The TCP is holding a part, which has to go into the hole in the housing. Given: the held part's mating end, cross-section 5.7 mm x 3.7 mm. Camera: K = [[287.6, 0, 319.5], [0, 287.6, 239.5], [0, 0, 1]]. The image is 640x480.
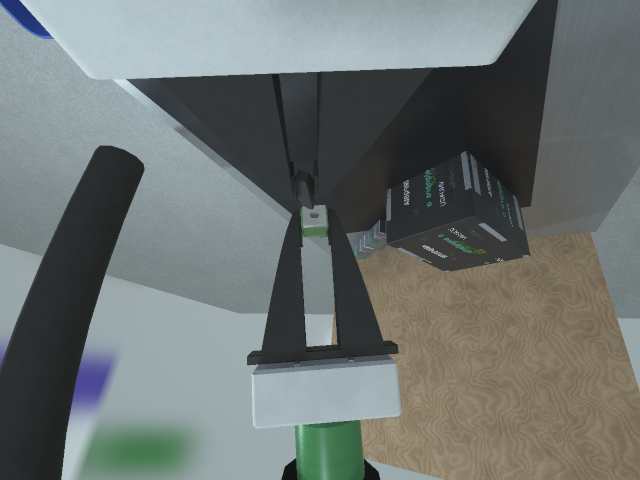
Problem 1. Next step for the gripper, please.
Tilt the part's back end 5° right, pivoting on its tip. Roll it 25° counterclockwise, as seen from its back end. Shift the part 2.9 mm right and 1.6 mm to the near side. Then push it straight in.
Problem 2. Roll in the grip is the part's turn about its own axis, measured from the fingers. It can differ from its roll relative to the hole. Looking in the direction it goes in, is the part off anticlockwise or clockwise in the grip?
clockwise
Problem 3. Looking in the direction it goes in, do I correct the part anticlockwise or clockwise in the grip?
anticlockwise
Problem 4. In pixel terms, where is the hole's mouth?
[314, 215]
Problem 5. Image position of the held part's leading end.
[310, 206]
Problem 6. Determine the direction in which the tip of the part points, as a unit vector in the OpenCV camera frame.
[0.07, 0.29, 0.96]
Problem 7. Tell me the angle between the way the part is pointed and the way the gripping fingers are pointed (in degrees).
5
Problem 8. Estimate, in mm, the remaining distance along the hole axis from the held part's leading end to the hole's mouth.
11.1 mm
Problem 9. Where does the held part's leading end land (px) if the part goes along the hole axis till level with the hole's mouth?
[310, 212]
